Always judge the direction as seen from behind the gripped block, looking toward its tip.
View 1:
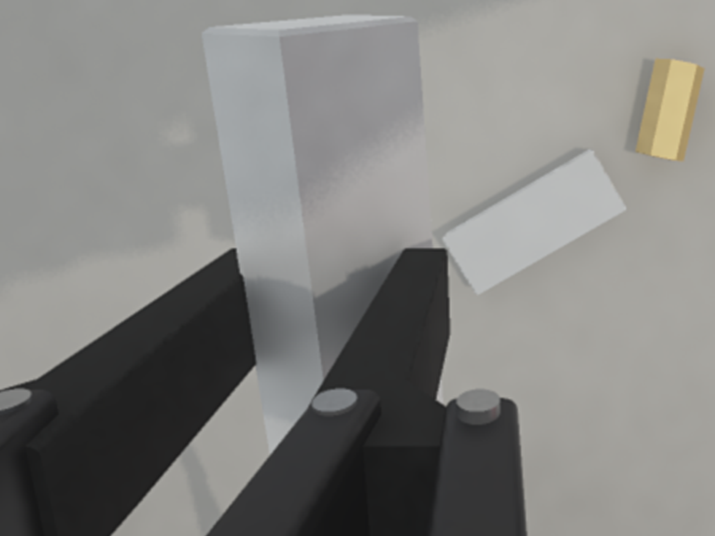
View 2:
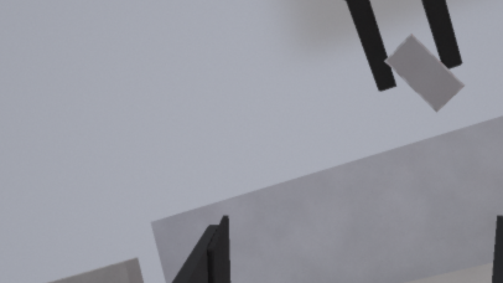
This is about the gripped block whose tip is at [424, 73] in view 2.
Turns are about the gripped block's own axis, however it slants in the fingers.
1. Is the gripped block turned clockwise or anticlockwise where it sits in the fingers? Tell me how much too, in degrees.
clockwise, 27.2°
